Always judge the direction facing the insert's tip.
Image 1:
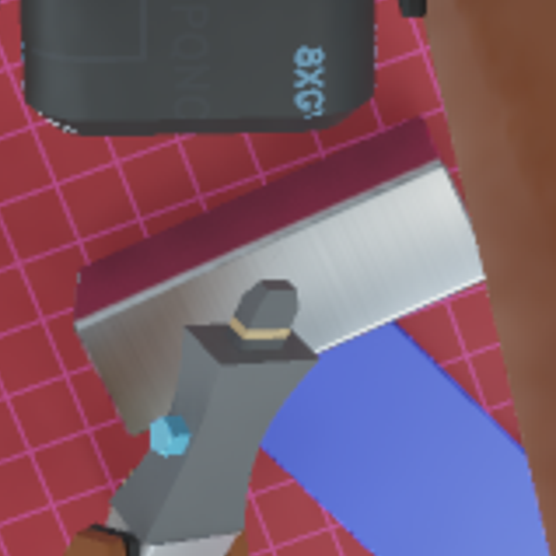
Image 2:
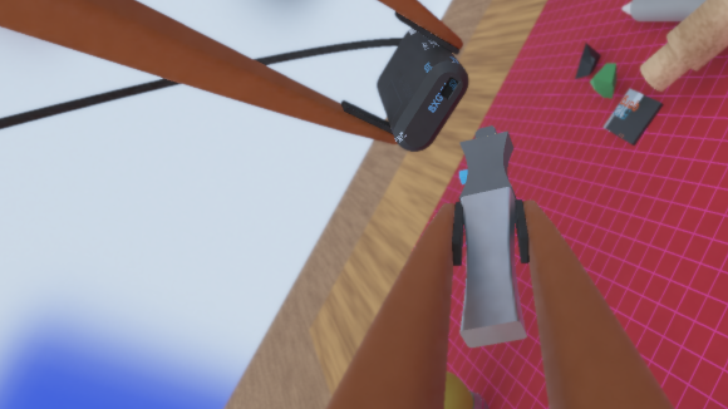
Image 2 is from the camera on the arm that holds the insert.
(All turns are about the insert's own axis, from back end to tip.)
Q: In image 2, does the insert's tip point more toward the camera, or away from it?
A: away
